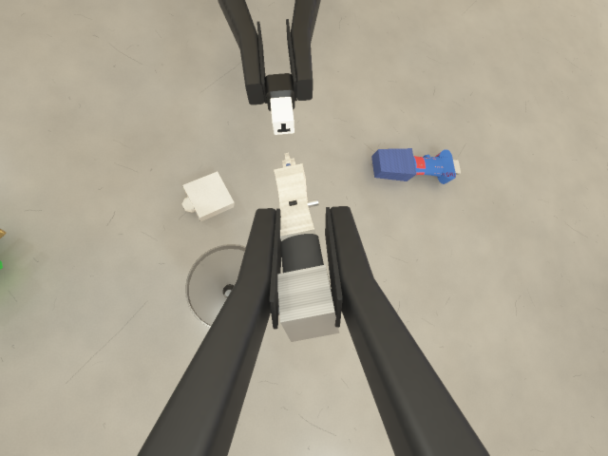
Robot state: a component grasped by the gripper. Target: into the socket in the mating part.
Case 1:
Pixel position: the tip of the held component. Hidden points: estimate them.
(287, 157)
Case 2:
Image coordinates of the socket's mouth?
(283, 127)
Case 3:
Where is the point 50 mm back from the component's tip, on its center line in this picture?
(302, 262)
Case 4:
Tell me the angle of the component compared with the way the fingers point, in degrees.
11 degrees
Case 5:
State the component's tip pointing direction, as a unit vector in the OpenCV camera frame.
[-0.12, -0.74, 0.66]
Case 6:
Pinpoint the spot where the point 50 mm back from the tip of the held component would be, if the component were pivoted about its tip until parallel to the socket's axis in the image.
(300, 284)
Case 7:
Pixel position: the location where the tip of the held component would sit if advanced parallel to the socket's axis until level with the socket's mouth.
(285, 133)
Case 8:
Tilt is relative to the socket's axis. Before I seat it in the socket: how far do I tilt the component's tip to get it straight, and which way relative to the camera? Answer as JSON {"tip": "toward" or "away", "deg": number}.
{"tip": "toward", "deg": 20}
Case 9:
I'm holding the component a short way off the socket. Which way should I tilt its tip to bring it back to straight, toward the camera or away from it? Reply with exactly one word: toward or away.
toward
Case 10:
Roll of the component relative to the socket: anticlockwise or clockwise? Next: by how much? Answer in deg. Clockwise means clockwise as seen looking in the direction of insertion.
Hard to tell from this view: probably between 6 degrees clockwise and 23 degrees anticlockwise. I'd look again from closer, or from another side.
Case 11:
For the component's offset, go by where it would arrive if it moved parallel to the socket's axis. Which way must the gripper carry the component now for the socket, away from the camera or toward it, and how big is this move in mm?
Toward the camera, 4 mm.
